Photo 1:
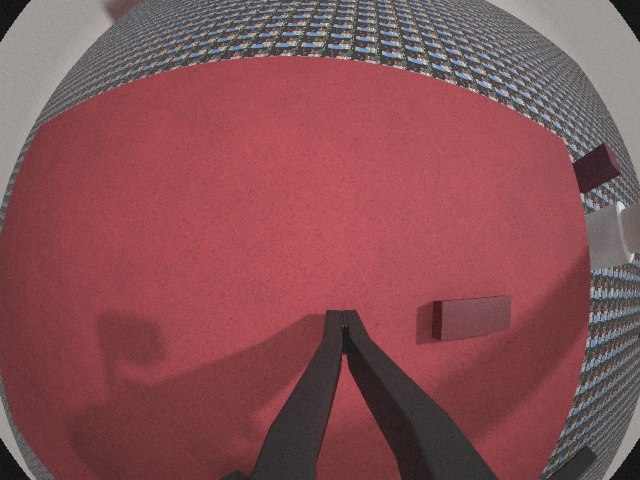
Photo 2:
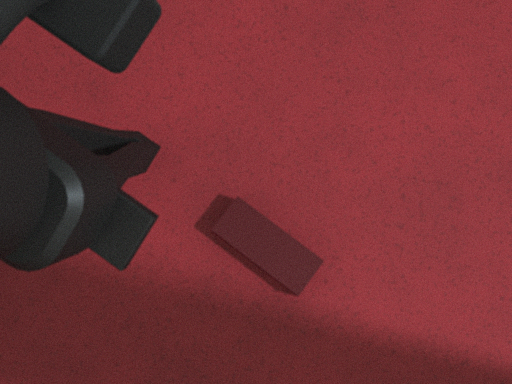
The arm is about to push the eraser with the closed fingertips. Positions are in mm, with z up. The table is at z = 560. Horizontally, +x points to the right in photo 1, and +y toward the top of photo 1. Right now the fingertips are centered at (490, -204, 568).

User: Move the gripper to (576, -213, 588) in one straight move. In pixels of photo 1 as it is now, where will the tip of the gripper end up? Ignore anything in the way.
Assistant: (500, 330)

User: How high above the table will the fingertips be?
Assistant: 28 mm

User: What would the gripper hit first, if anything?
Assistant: Nothing
